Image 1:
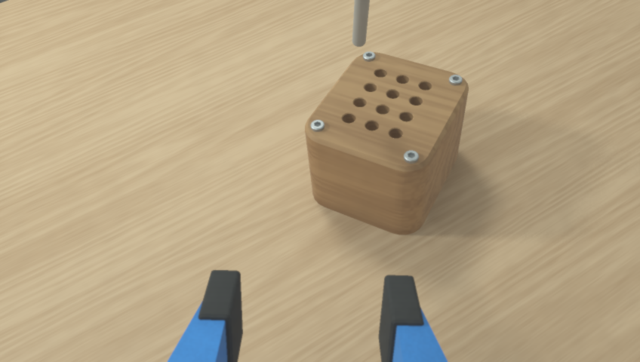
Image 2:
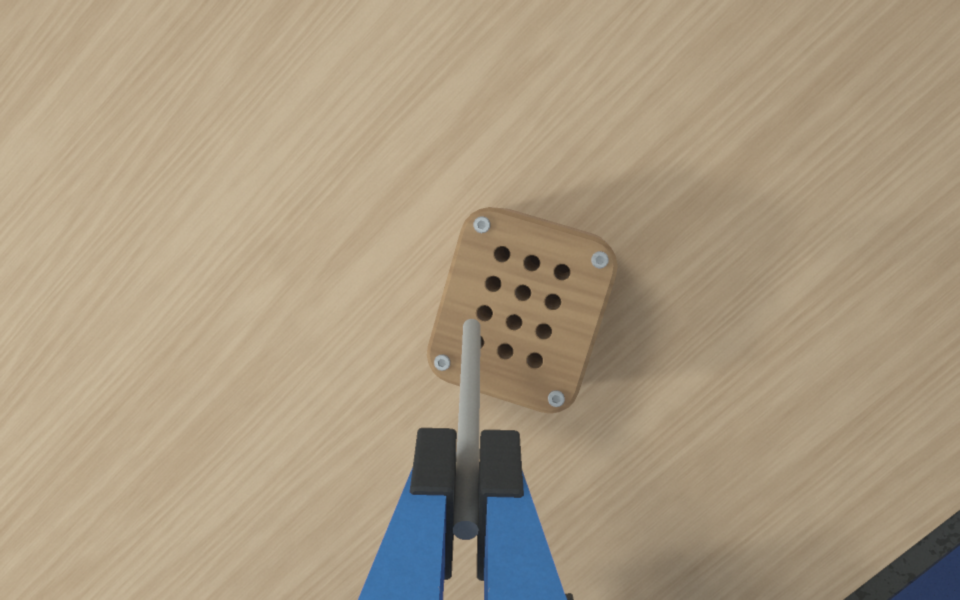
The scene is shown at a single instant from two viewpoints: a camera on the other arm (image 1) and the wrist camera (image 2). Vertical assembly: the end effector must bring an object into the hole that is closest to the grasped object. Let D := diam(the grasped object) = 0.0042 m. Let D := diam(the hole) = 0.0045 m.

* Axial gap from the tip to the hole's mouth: 2.5 cm
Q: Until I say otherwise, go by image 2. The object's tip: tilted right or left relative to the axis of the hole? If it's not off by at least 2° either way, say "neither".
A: Left
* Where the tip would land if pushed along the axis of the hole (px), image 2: (484, 313)
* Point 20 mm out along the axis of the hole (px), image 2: (474, 323)
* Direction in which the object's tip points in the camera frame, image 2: [0.01, -0.46, 0.89]
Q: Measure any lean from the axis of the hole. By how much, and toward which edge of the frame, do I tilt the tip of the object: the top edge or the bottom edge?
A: 20° toward the bottom edge
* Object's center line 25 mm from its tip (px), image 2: (470, 382)
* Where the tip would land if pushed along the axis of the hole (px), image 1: (360, 102)
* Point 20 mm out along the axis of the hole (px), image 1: (359, 54)
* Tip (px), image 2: (471, 326)
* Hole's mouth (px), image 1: (360, 102)
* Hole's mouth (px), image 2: (484, 313)
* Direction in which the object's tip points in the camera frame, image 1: [0.02, 0.32, 0.95]
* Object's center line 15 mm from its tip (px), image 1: (361, 11)
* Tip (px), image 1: (359, 40)
